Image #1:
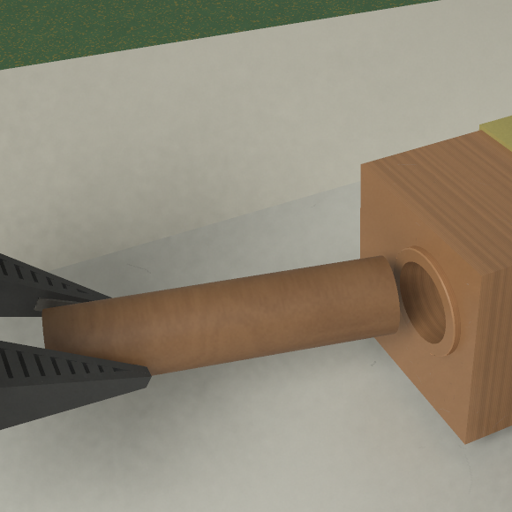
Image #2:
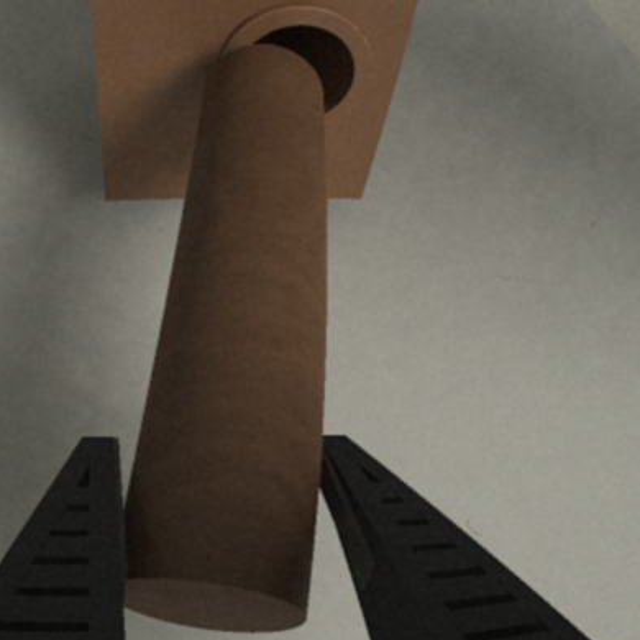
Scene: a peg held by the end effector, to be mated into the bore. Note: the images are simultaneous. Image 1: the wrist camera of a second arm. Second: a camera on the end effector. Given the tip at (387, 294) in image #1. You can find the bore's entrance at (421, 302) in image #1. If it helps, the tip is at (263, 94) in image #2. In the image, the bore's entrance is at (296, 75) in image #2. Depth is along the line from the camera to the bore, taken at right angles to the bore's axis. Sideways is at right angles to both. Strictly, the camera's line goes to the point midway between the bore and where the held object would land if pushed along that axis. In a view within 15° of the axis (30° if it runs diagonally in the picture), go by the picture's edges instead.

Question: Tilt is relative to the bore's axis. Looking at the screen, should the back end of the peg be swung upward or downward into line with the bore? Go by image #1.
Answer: downward
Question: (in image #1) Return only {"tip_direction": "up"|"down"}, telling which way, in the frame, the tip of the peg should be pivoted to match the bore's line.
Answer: {"tip_direction": "up"}
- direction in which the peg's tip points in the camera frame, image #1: [0.97, -0.15, 0.17]
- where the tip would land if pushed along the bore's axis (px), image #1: (407, 287)
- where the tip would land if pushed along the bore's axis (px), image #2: (257, 75)
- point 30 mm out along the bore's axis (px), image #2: (331, 172)
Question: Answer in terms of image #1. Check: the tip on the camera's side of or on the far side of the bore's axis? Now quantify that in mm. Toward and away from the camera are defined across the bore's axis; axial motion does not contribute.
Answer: 6.0 mm to the far side
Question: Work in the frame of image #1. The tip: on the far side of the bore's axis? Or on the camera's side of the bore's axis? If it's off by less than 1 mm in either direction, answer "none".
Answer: far side
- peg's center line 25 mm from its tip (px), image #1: (304, 308)
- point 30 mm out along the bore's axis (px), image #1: (329, 334)
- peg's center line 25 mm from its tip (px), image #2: (258, 175)
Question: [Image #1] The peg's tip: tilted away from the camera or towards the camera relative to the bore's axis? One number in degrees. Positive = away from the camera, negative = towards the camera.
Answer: -8
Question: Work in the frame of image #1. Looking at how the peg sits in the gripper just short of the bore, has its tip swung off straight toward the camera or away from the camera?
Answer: Its tip has swung 8° toward the camera.
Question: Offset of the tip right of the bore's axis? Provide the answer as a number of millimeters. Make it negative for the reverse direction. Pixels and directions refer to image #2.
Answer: -7.6
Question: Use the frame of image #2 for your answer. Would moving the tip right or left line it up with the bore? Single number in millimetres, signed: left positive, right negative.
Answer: -7.6
